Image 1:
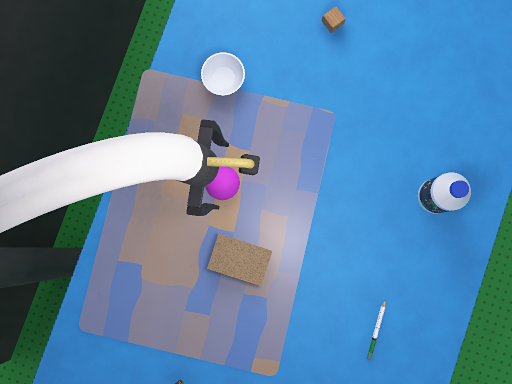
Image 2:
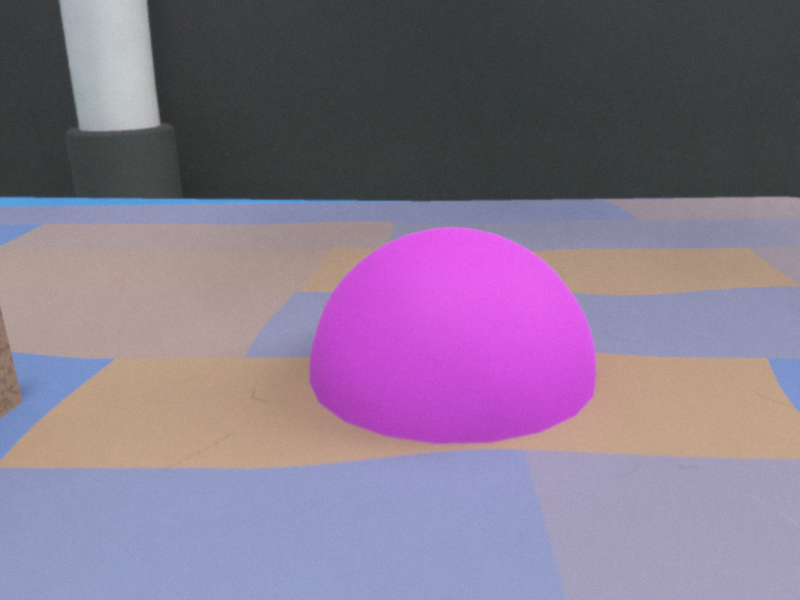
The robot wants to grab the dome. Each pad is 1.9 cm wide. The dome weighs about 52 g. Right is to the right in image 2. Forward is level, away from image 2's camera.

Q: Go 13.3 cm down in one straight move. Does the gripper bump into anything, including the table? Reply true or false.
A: false
